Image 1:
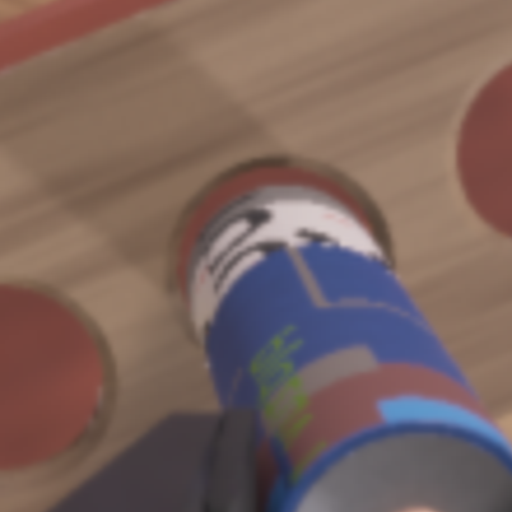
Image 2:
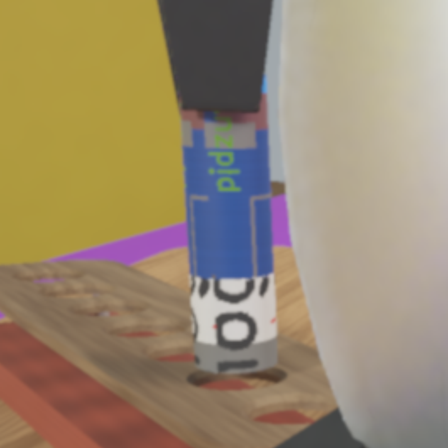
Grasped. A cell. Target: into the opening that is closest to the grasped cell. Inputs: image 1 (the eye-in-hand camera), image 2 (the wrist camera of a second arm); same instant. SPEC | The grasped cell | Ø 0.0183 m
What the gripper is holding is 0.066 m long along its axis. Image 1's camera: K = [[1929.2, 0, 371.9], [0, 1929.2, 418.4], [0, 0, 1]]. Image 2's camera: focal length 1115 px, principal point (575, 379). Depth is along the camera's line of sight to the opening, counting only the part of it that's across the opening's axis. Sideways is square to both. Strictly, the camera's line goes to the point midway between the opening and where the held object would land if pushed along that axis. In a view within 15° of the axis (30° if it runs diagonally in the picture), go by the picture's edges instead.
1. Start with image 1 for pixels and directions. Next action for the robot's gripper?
It's lined up and straight, so slide it straight in.
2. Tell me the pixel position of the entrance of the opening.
(280, 269)
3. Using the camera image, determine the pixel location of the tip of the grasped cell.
(281, 278)
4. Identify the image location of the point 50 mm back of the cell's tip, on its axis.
(372, 468)
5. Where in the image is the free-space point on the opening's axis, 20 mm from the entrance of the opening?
(310, 330)
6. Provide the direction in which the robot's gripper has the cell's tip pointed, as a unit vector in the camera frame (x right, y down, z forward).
[-0.17, -0.34, 0.92]
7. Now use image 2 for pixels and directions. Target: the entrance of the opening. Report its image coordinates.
(237, 376)
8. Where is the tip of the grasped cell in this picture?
(236, 364)
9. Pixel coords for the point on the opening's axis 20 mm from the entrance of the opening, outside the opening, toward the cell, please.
(233, 291)
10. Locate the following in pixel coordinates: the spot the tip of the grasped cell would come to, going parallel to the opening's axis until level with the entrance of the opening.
(237, 376)
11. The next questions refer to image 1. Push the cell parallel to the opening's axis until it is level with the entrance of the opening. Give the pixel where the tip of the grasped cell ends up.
(277, 269)
